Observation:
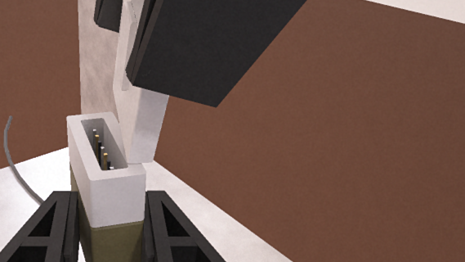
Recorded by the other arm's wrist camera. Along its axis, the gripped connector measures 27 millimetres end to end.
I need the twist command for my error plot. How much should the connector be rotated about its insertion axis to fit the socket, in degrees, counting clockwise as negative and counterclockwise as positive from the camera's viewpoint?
5.2°

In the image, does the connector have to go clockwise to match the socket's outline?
No.

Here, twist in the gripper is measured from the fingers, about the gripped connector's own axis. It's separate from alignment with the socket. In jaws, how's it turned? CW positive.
+1.9°

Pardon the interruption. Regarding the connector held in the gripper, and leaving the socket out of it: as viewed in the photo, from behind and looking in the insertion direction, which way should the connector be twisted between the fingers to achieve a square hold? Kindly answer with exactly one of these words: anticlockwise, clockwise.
anticlockwise

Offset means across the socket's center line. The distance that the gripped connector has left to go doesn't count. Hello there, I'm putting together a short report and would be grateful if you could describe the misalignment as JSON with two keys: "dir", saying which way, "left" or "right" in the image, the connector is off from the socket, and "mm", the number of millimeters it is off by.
{"dir": "right", "mm": 6.4}

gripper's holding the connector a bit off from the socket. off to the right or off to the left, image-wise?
to the right

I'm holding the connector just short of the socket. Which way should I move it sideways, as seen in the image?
Left.

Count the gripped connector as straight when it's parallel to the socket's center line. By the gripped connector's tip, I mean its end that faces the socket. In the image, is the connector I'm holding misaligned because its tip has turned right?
No

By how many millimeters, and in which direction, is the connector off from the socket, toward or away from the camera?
1.5 mm away from the camera

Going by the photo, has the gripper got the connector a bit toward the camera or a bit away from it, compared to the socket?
A bit away from the camera, 1.5 mm.

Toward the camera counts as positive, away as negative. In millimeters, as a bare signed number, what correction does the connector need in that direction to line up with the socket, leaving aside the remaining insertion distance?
1.5

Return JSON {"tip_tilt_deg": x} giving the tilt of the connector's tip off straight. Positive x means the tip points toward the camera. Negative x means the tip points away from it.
{"tip_tilt_deg": -18.4}

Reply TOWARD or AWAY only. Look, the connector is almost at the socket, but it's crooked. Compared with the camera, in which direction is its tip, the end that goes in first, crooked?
AWAY
